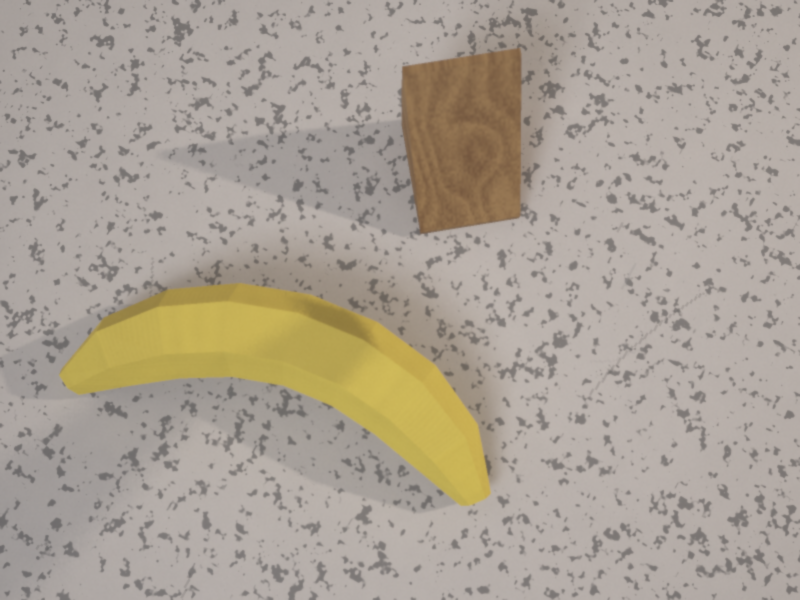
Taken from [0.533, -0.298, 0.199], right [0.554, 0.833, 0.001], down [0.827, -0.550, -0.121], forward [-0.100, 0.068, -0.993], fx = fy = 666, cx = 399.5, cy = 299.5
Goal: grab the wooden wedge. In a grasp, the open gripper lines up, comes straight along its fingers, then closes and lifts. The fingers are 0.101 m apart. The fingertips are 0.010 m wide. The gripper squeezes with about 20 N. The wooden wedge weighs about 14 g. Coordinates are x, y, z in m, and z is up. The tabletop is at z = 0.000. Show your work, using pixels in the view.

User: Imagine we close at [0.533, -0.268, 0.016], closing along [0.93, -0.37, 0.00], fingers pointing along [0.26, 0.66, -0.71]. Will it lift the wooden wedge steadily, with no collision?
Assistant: Open fingertips: [452, 146] and [533, 503]
Their height above the table: 0.016 m
Way in: a finger hits the wooden wedge at [410, 133].
Answer: No.
